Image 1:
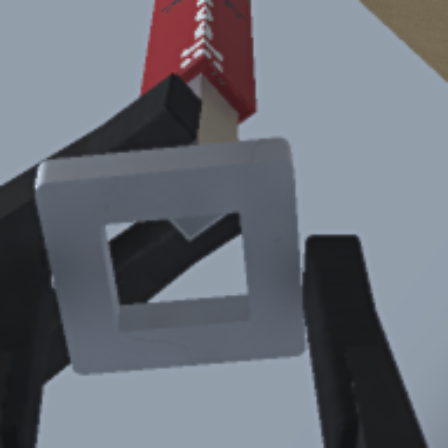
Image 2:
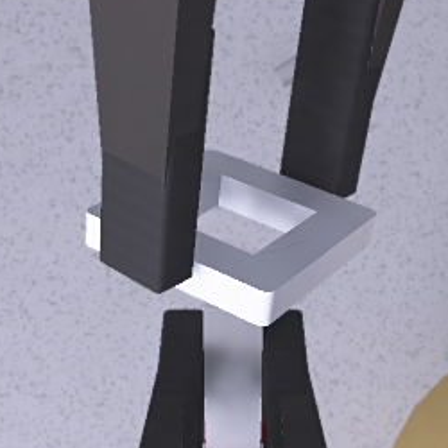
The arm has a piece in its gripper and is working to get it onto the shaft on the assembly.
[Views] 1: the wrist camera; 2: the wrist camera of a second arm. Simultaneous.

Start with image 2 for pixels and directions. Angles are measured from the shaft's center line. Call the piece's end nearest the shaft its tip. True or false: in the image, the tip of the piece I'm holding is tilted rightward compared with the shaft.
False
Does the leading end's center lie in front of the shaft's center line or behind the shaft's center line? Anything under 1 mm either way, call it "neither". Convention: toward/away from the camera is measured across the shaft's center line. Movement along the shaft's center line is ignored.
in front
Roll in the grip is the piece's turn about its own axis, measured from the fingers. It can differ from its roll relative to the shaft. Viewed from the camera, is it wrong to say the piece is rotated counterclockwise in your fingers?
No
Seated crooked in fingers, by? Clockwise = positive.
-6°
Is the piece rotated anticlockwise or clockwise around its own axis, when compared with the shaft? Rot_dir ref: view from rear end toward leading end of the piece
clockwise
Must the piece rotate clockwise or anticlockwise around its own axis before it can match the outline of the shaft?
anticlockwise
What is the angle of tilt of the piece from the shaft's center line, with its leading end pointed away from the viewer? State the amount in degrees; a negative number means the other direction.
2
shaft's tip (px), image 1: (193, 203)
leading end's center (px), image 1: (176, 248)
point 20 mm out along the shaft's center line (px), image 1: (189, 284)
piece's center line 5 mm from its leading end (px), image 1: (176, 272)
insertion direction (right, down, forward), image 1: [0.04, -0.47, 0.88]
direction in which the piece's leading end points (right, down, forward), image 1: [0.00, -0.56, 0.83]
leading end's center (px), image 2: (232, 243)
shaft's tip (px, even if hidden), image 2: (232, 289)
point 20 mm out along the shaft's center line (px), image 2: (232, 168)
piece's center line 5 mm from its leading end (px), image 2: (236, 213)
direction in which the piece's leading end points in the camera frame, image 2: [-0.10, 0.84, 0.53]
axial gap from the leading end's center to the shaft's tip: 9.2 mm
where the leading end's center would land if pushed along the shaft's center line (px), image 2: (232, 297)
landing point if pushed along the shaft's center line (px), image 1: (178, 213)
